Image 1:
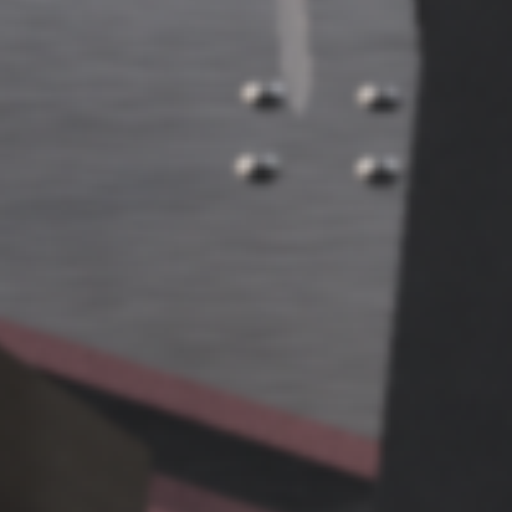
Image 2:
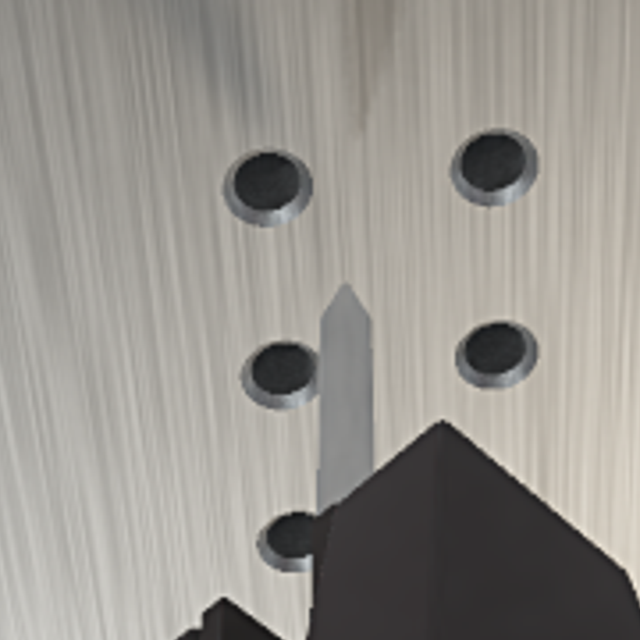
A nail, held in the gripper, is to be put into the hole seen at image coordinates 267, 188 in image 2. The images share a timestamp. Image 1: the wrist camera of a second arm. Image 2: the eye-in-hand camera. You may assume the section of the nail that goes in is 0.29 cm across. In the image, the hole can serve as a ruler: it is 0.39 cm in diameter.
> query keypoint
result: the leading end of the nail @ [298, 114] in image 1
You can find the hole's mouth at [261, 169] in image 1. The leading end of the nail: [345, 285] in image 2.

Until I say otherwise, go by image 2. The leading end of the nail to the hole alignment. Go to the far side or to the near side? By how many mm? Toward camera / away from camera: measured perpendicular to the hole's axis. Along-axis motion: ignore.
4.2 mm to the near side
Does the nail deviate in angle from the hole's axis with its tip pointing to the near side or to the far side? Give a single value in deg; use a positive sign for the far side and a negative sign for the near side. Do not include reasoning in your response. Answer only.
3
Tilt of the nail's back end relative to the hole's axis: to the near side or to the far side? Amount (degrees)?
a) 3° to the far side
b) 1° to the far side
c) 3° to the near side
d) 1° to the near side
c
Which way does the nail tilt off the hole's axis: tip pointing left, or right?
Right
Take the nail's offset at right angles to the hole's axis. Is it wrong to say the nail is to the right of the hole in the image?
No
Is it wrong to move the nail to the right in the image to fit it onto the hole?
Yes
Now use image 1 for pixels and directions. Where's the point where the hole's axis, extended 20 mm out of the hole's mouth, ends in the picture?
[260, 21]
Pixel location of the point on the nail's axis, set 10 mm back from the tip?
[294, 45]
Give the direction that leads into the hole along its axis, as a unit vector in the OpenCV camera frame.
[-0.01, 0.83, 0.56]
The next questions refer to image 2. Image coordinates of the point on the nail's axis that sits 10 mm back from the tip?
[345, 380]
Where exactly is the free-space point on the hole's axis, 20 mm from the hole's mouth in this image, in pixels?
[293, 388]
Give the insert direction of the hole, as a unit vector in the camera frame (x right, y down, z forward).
[-0.11, -0.59, 0.80]
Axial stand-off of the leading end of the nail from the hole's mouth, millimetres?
4.8 mm
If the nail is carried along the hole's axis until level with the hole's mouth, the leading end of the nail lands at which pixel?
[337, 241]
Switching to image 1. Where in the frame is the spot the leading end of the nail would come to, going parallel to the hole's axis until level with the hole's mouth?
[298, 148]
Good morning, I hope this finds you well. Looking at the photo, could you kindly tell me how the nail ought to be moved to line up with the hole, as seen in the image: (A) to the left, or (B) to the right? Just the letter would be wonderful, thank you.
A
